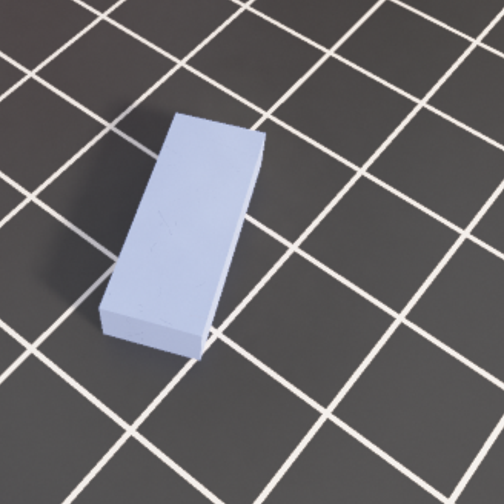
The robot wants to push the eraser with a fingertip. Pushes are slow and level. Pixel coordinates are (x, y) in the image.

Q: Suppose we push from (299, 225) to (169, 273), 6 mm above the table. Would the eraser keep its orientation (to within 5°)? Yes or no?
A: No
